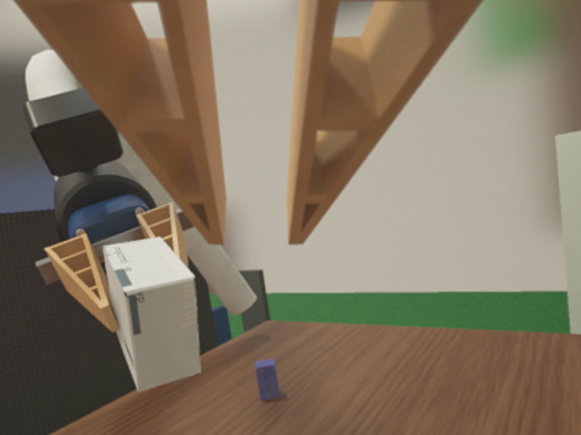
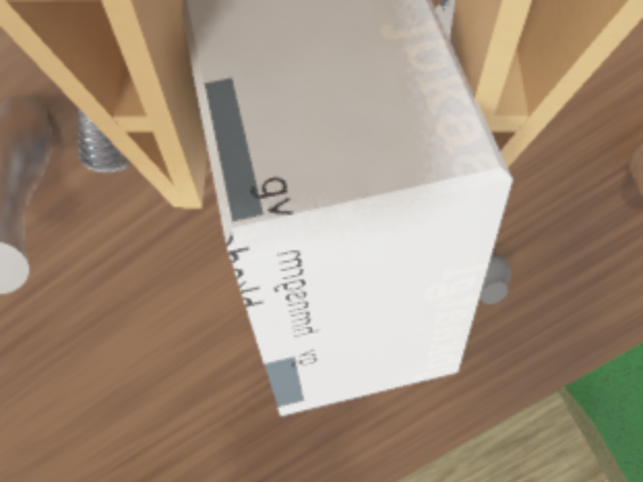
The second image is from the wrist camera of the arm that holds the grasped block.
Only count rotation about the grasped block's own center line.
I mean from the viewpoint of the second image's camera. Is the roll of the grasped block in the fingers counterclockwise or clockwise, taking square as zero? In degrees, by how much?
14° counterclockwise
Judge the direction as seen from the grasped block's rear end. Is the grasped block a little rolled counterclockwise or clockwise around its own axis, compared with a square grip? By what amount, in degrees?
14° counterclockwise
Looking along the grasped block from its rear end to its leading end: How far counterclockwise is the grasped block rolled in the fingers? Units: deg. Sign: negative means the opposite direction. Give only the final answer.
+14
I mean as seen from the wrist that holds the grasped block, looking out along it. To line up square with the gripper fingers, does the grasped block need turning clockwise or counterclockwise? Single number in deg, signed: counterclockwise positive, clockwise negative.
-14
